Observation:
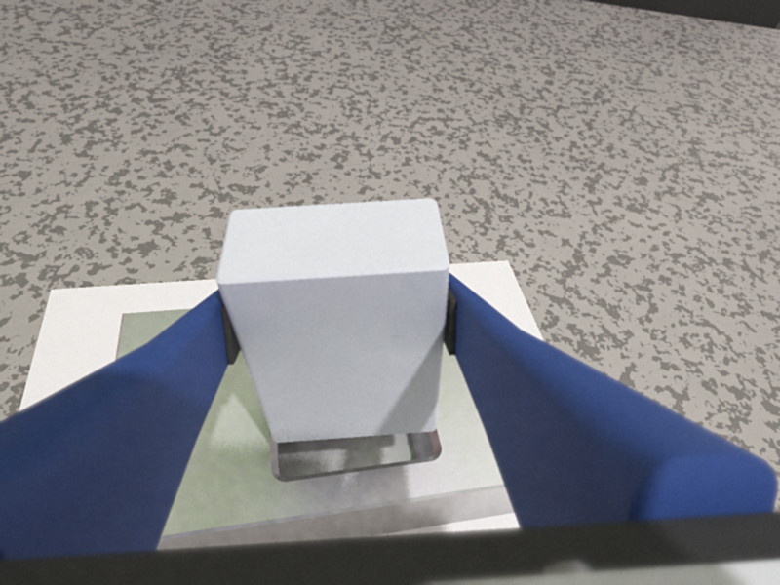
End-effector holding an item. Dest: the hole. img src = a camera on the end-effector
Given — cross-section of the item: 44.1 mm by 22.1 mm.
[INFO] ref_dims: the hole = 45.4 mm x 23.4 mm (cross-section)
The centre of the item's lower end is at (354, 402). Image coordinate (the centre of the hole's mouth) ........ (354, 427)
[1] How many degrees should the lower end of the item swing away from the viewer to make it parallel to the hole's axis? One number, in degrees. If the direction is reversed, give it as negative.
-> +2
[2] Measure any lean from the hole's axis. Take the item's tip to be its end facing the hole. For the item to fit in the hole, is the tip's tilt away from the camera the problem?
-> No
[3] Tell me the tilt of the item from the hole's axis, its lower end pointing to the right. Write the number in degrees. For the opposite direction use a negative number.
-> +8
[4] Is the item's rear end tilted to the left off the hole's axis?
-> Yes
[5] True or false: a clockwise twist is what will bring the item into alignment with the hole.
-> False
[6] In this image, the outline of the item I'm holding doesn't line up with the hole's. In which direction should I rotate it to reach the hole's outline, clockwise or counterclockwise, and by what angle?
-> Counterclockwise, 7°.
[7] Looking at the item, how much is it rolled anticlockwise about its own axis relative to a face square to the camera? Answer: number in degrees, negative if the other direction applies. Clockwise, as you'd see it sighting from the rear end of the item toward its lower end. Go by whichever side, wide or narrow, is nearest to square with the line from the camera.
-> -5
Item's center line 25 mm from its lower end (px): (347, 347)
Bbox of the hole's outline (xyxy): [274, 385, 436, 475]
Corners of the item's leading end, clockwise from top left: (280, 377), (426, 367), (434, 430), (275, 441)
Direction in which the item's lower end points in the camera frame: [0.02, 0.69, 0.73]
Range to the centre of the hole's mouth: 16.7 cm
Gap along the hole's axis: 12.7 mm
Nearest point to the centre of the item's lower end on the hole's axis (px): (356, 406)
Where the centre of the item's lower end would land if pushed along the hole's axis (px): (351, 423)
